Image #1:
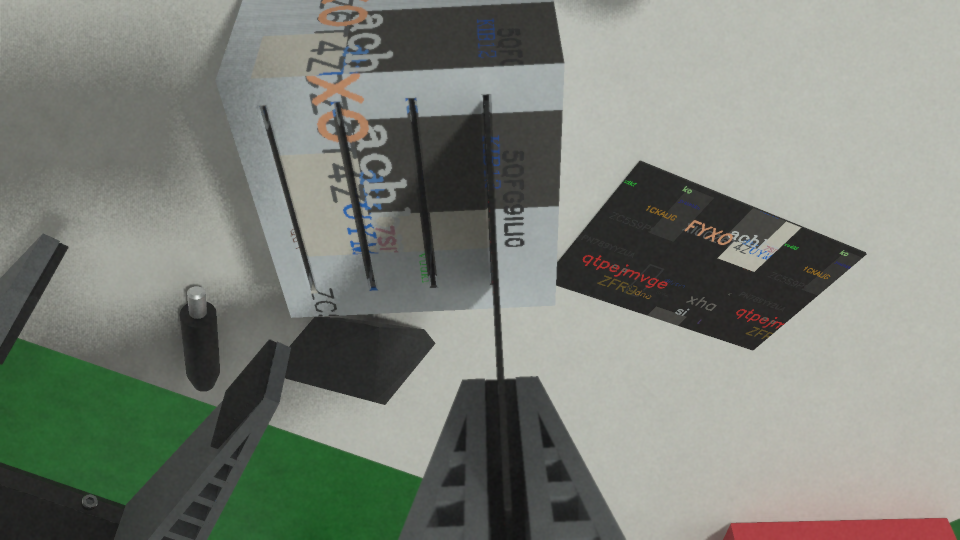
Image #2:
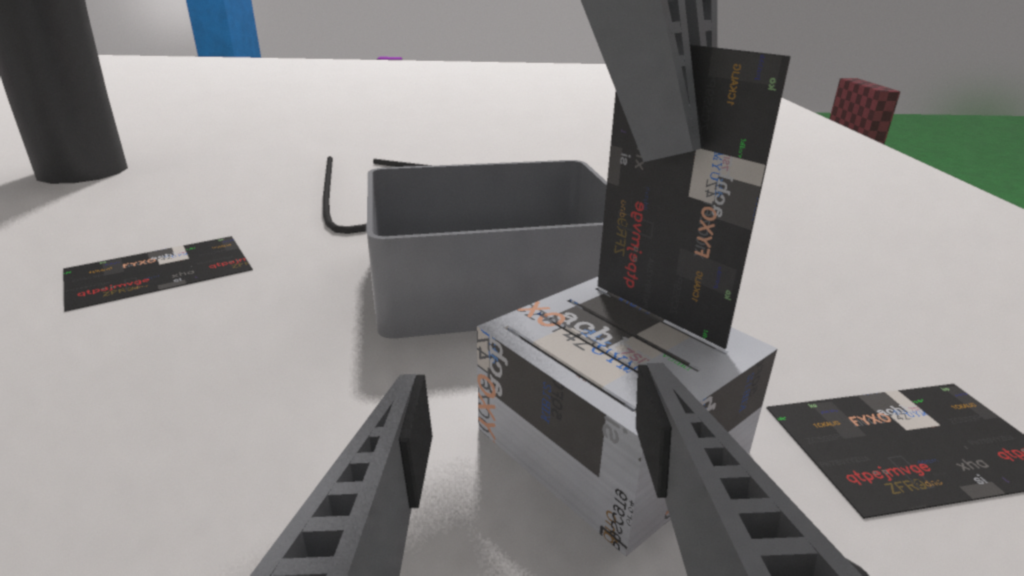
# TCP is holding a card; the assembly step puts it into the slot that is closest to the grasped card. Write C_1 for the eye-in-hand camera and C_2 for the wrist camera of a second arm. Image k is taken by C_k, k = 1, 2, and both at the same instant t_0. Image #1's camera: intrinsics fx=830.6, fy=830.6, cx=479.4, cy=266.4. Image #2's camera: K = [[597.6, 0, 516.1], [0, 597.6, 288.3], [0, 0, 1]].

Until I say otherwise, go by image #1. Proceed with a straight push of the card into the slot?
Yes. It's lined up and straight, so push it straight in.

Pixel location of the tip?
[490, 203]

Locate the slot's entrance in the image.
[490, 200]

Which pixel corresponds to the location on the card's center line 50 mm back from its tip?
[500, 393]

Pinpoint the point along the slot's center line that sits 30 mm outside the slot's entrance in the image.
[495, 303]

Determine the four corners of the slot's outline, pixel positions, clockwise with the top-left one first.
[482, 101], [489, 100], [496, 280], [491, 280]

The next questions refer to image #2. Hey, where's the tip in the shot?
[656, 315]

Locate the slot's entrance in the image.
[655, 317]

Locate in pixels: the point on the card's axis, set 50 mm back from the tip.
[677, 172]

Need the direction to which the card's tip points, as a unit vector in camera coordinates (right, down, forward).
[-0.02, 0.88, 0.47]

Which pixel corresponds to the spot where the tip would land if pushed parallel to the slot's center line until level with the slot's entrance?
[655, 317]

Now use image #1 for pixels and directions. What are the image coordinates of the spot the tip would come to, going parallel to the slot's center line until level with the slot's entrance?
[490, 200]
